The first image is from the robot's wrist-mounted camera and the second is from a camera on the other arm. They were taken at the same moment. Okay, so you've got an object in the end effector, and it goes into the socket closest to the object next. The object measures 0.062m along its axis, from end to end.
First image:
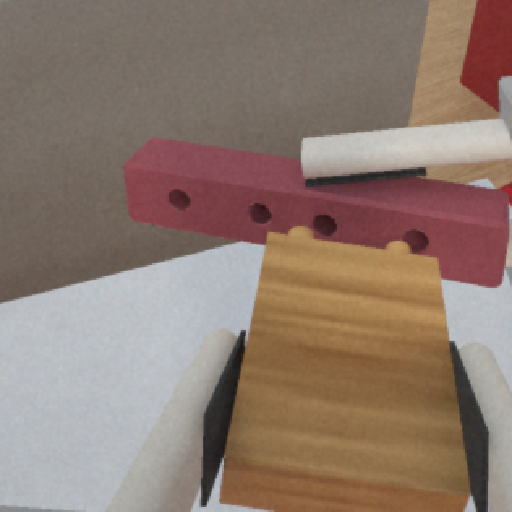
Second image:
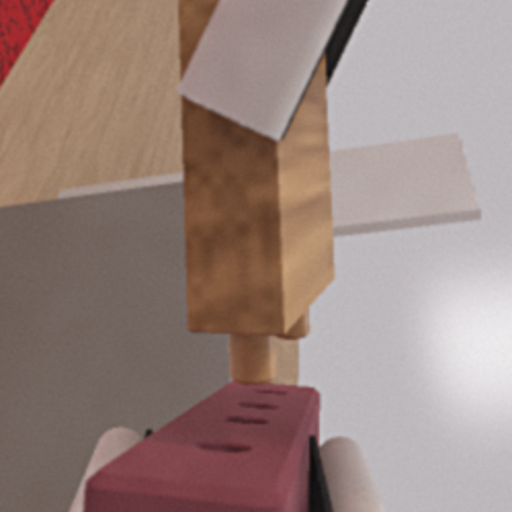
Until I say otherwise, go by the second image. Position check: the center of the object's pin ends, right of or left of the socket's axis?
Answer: right
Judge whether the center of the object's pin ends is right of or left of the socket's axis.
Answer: right
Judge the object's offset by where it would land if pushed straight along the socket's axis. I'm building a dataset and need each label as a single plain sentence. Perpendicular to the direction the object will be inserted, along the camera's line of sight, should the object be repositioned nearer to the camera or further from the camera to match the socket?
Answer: It should be repositioned nearer to the camera.
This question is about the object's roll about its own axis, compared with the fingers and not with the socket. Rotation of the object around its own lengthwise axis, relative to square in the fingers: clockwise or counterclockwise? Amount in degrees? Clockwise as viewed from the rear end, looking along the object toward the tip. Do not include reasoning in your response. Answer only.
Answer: 8 deg clockwise
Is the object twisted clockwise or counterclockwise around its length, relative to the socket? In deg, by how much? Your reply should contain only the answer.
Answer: 8 deg clockwise
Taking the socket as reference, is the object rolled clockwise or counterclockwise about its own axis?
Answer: clockwise
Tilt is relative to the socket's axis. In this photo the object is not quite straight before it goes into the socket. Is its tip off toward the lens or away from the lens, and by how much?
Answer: Away from the lens, 11°
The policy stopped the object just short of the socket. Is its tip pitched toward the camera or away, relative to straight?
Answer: Its tip is pitched away from the camera.
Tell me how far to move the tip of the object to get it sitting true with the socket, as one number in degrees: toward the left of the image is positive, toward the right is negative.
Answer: 5°
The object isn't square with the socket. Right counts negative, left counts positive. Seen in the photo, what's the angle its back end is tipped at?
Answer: 5°
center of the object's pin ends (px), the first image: (349, 241)
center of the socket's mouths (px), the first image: (369, 233)
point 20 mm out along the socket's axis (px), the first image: (354, 283)
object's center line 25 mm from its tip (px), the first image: (347, 320)
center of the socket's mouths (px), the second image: (235, 431)
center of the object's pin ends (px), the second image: (273, 355)
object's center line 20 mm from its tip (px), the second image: (269, 223)
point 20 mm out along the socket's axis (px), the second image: (242, 290)
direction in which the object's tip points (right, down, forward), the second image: [0.03, 1.00, -0.08]
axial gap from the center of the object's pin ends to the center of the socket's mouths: 10.8 mm
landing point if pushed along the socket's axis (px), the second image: (270, 431)
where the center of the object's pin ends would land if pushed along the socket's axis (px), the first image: (357, 216)
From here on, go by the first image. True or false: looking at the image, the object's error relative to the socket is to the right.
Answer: False
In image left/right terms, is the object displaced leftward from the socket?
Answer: Yes
